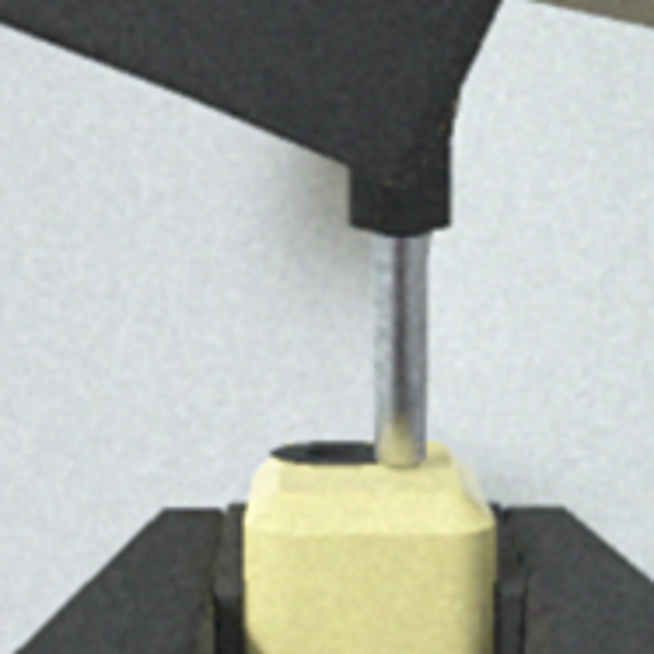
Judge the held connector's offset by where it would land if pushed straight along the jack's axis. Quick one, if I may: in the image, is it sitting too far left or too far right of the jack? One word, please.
right
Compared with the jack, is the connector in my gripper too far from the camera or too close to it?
It's too close to the camera.
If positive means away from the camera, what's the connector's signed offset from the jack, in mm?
-6 mm
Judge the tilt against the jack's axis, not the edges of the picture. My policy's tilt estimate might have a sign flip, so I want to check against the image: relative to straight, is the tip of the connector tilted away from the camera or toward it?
The tip is tilted away from the camera.
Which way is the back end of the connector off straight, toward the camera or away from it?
Toward the camera, by 8°.
